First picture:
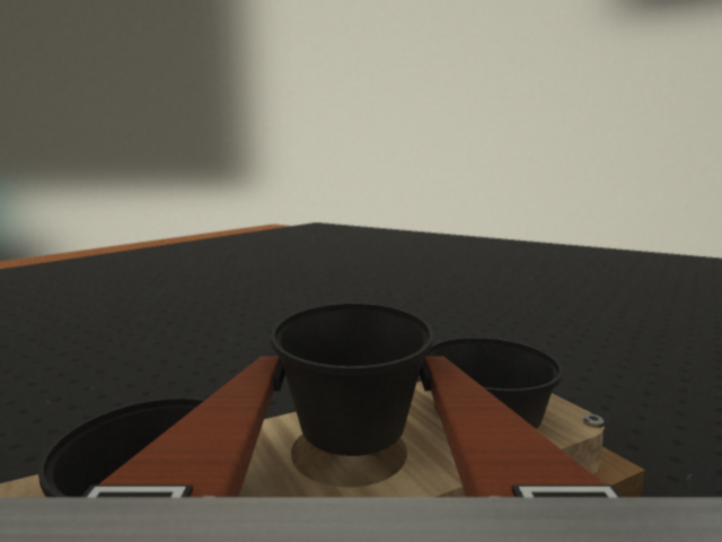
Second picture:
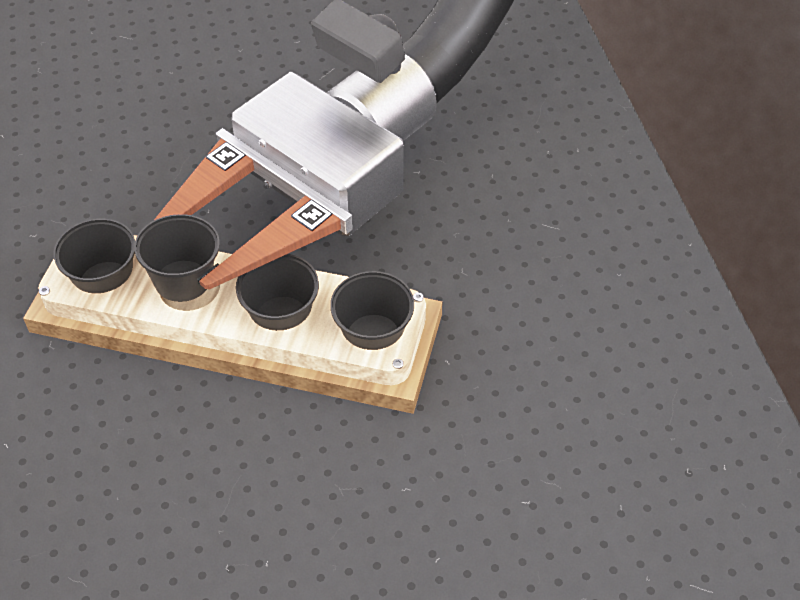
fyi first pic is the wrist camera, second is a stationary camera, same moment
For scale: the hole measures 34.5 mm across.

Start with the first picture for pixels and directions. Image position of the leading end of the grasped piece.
(352, 422)
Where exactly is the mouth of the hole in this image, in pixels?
(349, 449)
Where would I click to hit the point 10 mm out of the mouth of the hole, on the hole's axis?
(349, 419)
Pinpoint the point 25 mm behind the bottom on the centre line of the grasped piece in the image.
(352, 346)
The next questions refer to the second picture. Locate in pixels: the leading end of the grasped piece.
(182, 280)
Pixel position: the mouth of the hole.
(189, 286)
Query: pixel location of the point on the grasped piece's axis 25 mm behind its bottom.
(178, 250)
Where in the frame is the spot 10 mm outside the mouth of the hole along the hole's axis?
(186, 275)
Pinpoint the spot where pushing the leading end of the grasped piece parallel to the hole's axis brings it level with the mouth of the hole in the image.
(184, 288)
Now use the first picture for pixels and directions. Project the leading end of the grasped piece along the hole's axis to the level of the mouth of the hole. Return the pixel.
(352, 444)
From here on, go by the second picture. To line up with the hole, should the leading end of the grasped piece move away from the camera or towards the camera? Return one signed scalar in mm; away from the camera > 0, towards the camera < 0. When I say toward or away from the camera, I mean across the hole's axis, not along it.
1
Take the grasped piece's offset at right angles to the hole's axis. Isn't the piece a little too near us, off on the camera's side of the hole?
Yes
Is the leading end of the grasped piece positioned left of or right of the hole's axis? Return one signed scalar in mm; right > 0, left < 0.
-3
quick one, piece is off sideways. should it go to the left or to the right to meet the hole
to the right
